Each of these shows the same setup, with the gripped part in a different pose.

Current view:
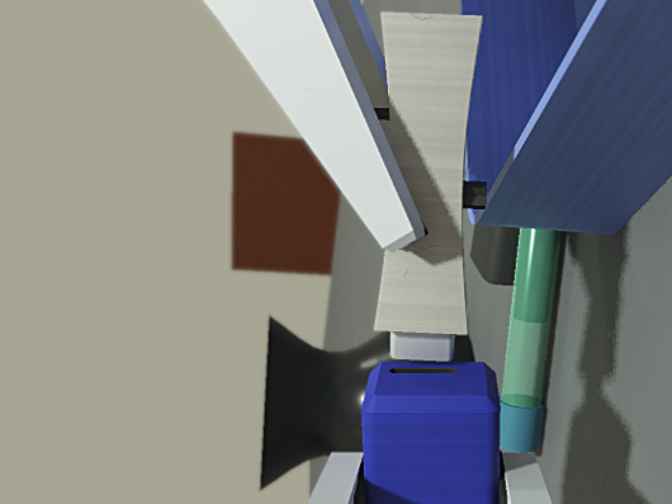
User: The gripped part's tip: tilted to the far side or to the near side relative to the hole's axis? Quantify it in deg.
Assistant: 5° to the near side
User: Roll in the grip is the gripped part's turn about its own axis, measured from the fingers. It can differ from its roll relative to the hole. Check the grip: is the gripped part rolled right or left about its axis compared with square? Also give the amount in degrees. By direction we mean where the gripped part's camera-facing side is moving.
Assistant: 14° right
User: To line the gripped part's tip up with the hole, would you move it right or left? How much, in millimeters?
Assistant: 0 mm
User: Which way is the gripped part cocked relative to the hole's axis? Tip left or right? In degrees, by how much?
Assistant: 3° left
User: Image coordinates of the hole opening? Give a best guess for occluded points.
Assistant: (422, 370)
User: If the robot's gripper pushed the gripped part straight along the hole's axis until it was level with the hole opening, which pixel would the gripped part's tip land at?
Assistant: (421, 367)
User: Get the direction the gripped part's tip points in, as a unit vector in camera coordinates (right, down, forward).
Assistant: [-0.04, 0.98, 0.21]

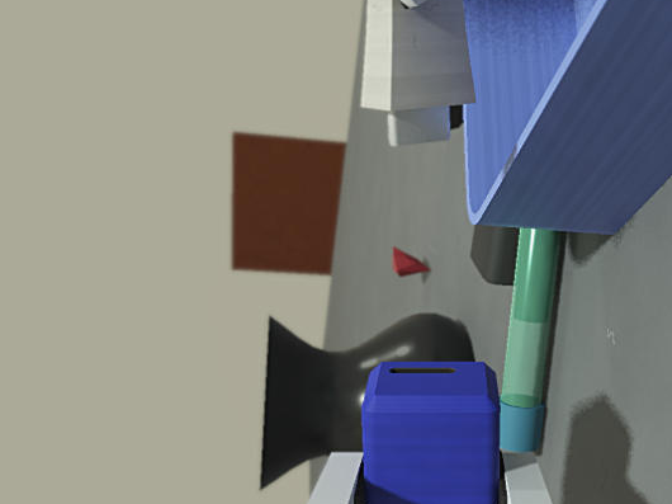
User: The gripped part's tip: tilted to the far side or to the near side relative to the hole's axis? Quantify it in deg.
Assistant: 2° to the far side
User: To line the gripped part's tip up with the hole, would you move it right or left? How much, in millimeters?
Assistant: 0 mm
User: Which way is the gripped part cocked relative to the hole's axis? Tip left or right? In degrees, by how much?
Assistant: 1° right
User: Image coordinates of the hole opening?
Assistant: (422, 370)
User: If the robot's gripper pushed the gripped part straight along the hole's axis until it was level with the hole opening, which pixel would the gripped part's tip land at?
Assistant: (422, 370)
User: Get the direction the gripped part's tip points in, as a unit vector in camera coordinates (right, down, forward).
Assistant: [0.02, 0.94, 0.33]

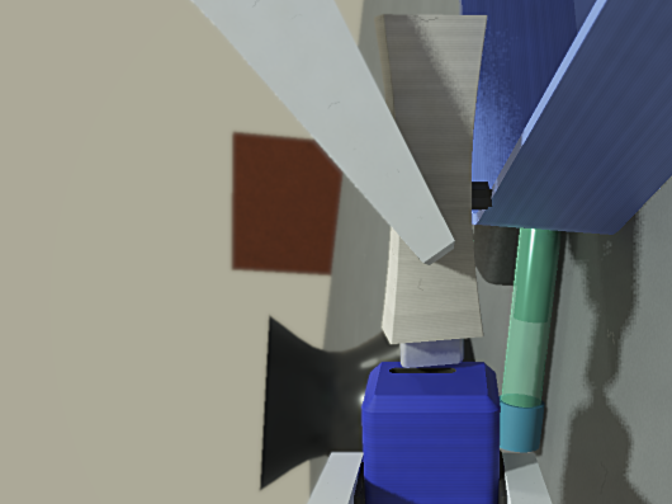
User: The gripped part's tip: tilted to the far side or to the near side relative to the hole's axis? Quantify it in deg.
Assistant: 0°
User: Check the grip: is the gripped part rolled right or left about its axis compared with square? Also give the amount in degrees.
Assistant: 0°
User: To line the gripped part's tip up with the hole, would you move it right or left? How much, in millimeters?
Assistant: 2 mm left
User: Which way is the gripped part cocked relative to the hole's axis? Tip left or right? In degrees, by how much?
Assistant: 0°
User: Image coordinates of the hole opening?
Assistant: (422, 370)
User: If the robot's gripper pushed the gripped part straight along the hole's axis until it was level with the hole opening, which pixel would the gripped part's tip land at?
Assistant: (432, 370)
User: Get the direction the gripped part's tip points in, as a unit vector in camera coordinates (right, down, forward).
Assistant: [0.00, 0.96, 0.29]

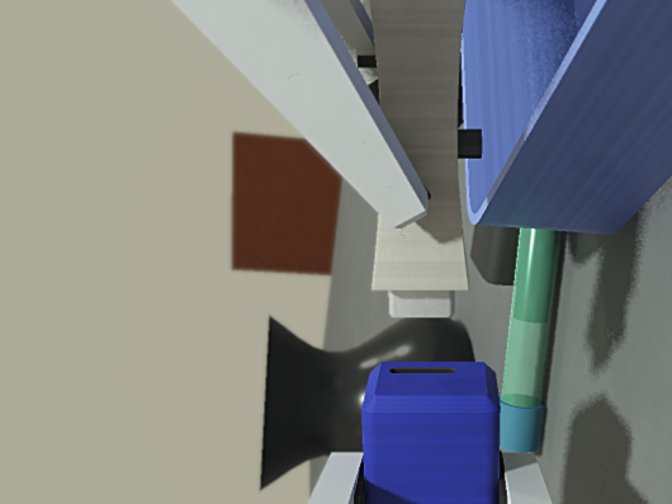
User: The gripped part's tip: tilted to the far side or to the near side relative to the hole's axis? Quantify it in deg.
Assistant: 0°
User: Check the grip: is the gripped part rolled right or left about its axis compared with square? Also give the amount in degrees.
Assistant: 2° right
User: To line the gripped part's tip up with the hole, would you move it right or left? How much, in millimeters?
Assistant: 0 mm
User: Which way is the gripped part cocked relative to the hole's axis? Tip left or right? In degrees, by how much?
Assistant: 0°
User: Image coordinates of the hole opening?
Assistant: (422, 370)
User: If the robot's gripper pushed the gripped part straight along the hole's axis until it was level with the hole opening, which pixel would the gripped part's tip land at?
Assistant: (422, 370)
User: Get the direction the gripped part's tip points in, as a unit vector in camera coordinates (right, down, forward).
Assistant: [0.00, 0.96, 0.29]

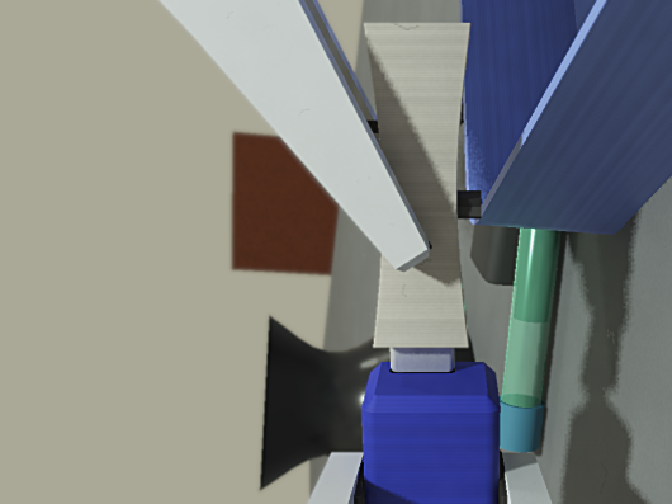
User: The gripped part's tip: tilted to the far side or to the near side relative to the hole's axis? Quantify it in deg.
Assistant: 0°
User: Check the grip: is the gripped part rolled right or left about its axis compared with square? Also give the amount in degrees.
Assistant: 0°
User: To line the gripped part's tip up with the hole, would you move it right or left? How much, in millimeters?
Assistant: 0 mm
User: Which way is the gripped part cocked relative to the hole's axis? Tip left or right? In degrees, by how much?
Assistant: 0°
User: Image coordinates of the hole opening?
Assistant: (422, 370)
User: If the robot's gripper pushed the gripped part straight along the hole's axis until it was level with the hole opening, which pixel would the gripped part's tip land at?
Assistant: (422, 370)
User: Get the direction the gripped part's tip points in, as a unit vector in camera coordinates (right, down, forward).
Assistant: [0.00, 0.96, 0.29]

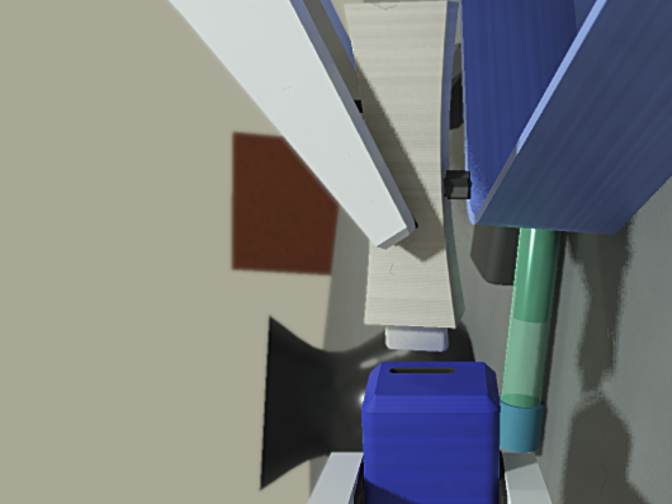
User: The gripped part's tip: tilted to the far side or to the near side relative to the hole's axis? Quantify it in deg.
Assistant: 2° to the far side
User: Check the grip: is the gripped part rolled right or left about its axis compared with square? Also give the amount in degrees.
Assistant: 2° left
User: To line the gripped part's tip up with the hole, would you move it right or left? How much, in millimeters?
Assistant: 1 mm right
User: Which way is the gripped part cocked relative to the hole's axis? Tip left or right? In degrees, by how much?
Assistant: 2° right
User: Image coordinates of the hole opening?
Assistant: (422, 370)
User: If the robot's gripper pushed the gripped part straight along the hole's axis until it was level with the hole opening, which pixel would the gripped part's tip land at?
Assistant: (417, 365)
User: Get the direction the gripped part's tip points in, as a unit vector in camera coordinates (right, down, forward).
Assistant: [0.03, 0.94, 0.33]
